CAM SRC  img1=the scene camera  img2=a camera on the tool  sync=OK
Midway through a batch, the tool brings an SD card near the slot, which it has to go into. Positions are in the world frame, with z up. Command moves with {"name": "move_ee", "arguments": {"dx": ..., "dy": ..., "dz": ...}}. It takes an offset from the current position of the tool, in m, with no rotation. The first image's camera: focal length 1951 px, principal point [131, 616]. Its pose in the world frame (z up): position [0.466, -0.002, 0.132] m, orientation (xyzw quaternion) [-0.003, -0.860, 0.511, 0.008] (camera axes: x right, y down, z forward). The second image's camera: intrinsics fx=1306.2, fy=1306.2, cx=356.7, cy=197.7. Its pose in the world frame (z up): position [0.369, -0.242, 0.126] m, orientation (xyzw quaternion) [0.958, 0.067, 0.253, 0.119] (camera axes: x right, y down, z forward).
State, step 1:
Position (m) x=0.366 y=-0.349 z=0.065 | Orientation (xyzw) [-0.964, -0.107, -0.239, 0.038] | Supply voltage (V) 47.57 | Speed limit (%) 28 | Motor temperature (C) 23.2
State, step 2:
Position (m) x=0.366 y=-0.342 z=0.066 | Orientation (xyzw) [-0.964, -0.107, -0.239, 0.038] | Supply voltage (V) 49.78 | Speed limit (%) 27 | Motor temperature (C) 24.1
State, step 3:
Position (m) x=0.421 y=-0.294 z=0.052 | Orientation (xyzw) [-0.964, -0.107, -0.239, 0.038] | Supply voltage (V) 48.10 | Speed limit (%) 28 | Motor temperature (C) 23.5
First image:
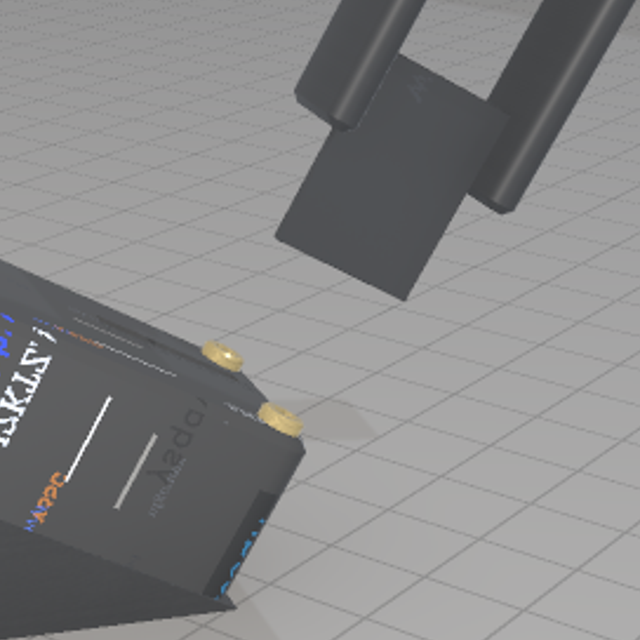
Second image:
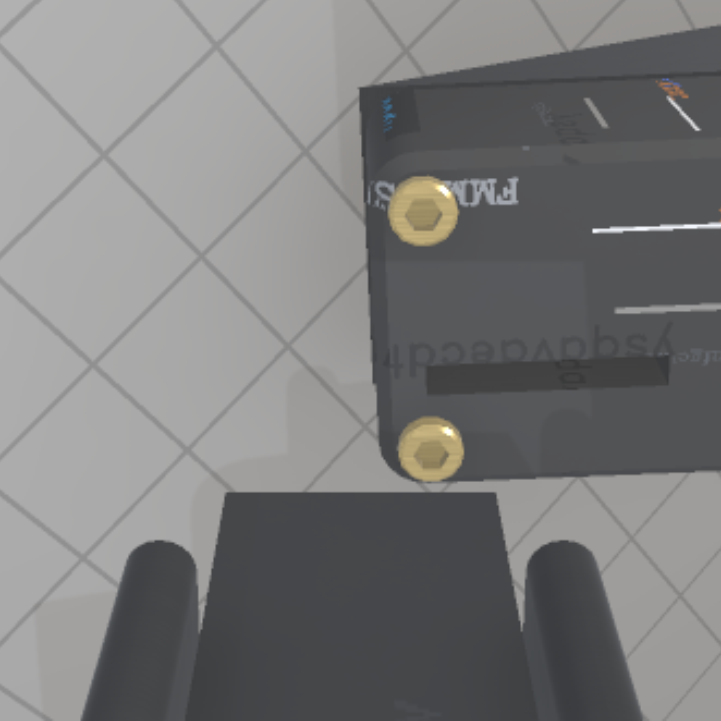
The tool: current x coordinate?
0.421
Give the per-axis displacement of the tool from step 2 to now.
x=0.055 y=0.048 z=-0.014
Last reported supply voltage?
48.10 V
